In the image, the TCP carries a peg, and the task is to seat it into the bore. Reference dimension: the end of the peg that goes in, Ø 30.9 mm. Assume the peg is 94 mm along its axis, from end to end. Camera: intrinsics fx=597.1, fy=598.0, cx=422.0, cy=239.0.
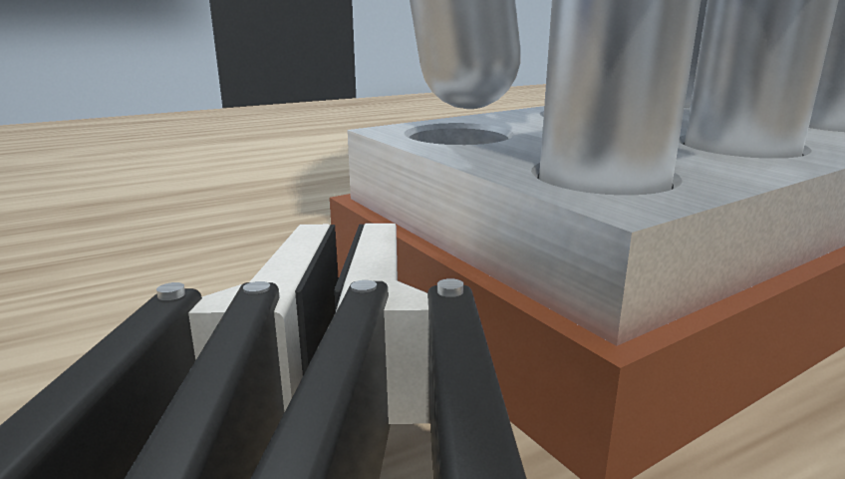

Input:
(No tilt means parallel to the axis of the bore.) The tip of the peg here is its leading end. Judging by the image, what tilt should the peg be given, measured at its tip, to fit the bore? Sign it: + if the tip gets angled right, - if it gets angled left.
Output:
-9.7°

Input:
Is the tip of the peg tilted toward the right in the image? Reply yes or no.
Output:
yes

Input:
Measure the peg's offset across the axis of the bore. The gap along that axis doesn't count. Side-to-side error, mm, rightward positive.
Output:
5.5 mm

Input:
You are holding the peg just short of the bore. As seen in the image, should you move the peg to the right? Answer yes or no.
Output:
No
